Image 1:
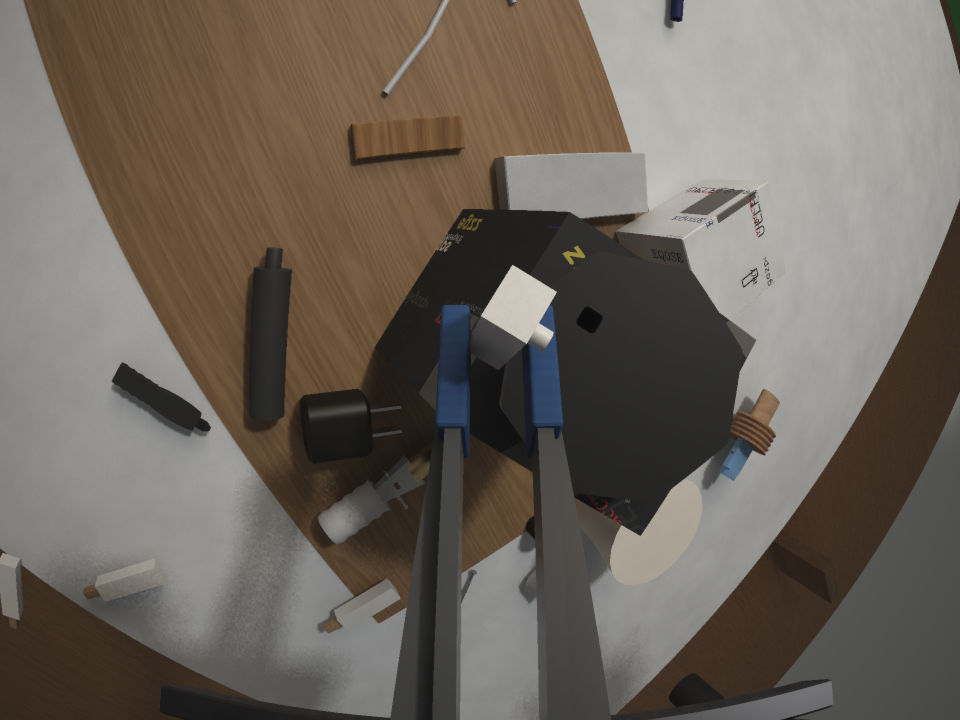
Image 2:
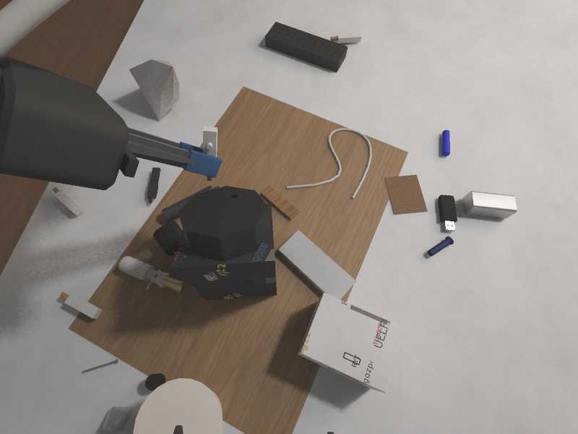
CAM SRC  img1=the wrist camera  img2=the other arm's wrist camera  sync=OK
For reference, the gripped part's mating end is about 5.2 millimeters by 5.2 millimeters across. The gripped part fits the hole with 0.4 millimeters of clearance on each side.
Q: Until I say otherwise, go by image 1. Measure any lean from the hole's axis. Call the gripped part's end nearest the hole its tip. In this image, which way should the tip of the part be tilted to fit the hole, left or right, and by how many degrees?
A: Right, 6 degrees
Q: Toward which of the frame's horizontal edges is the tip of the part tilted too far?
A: Toward the bottom edge
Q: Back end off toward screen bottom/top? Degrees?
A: Toward screen top, 7°
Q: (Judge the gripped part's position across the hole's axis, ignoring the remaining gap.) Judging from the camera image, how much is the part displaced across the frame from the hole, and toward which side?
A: 29 mm toward the left
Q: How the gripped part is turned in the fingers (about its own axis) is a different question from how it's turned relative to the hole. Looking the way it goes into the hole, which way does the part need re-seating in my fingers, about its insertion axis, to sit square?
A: Counterclockwise
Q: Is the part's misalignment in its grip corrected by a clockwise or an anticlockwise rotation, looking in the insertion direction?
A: Anticlockwise
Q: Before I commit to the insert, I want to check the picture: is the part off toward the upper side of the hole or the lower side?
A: It's off toward the lower side in the picture.
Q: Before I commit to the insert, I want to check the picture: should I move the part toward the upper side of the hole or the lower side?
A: Move it toward the upper side in the picture.
